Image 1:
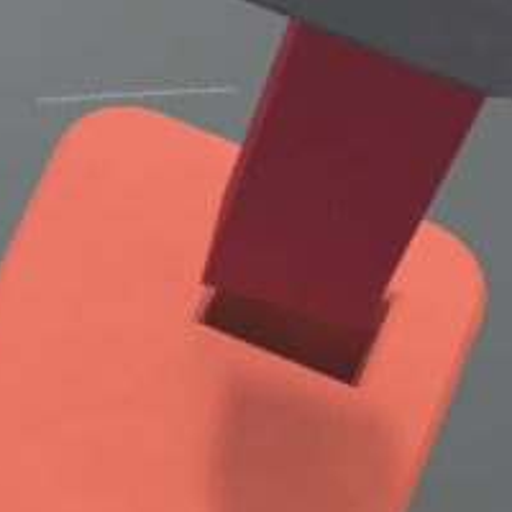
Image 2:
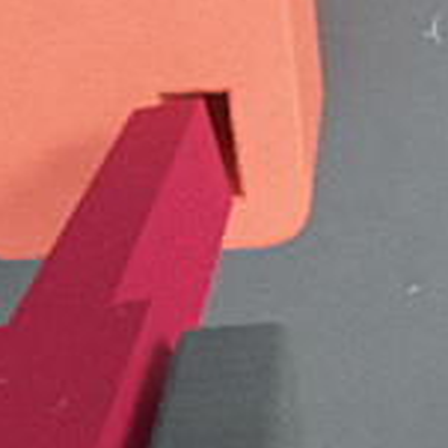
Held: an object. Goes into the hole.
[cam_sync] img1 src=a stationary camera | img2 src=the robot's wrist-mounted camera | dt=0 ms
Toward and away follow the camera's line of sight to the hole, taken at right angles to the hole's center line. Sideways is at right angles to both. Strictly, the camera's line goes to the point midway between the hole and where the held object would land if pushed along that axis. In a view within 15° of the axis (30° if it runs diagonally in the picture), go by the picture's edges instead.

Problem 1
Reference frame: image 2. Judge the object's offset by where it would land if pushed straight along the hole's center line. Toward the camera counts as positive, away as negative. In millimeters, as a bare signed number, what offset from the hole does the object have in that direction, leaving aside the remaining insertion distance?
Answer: 1.7
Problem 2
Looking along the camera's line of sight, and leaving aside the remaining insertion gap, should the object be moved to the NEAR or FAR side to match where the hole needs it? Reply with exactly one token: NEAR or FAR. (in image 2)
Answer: FAR
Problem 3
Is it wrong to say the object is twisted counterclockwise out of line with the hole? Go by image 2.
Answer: No
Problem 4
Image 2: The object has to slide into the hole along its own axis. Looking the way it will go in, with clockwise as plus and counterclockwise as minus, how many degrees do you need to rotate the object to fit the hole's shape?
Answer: +8°
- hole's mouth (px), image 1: (296, 309)
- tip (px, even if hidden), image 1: (291, 266)
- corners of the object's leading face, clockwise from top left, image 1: (228, 211), (371, 250), (355, 321), (210, 282)
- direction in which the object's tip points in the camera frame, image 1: [-0.01, 0.42, 0.91]
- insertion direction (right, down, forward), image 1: [-0.01, 0.43, 0.90]
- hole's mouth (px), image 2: (200, 148)
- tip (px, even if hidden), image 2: (185, 155)
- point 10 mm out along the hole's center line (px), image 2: (191, 171)
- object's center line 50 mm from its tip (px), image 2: (116, 320)
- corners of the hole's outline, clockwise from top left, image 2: (156, 94), (227, 91), (242, 198), (174, 201)
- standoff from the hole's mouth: 9.2 mm
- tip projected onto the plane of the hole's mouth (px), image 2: (194, 134)
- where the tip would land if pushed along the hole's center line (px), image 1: (274, 306)
